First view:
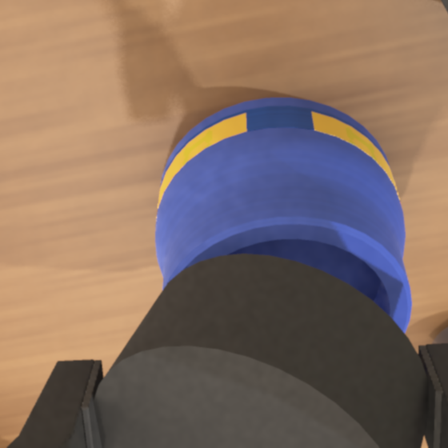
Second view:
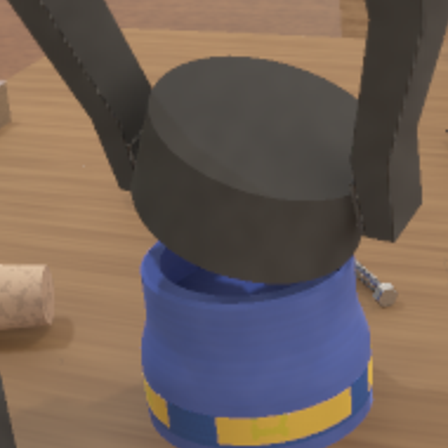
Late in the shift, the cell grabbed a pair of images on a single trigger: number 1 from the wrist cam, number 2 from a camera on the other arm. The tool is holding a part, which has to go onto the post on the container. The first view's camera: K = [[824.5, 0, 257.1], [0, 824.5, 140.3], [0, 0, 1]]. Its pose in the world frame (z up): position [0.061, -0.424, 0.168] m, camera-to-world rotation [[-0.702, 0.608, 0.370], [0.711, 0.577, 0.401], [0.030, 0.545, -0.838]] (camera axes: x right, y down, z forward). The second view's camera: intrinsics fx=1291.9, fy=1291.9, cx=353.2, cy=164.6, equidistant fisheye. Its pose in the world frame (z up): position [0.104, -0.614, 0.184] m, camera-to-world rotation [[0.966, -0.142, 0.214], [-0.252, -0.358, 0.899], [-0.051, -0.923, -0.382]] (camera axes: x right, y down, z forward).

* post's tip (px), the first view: [286, 318]
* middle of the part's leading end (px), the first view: [283, 370]
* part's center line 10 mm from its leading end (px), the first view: [267, 408]
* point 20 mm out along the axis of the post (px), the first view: [293, 394]
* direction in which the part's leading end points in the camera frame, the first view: [0.34, -0.50, 0.80]
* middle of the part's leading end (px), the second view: [247, 205]
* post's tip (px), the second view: [246, 254]
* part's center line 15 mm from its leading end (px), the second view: [261, 156]
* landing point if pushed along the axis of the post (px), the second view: [252, 254]
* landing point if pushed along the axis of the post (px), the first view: [280, 320]

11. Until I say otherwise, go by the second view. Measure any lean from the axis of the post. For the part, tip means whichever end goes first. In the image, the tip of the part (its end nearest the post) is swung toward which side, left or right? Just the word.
left

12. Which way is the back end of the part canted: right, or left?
It's canted right.

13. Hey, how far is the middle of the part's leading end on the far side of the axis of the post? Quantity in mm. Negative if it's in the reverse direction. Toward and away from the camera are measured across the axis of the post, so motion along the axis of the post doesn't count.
-0.4

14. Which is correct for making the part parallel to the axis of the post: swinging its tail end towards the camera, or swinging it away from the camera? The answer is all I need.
away

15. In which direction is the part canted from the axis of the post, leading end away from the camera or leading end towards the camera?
away

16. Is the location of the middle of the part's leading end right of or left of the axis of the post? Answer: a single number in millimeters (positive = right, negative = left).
+1.4

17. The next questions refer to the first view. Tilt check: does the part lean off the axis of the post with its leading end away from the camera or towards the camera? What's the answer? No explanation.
away

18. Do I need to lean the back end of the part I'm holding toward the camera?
No.
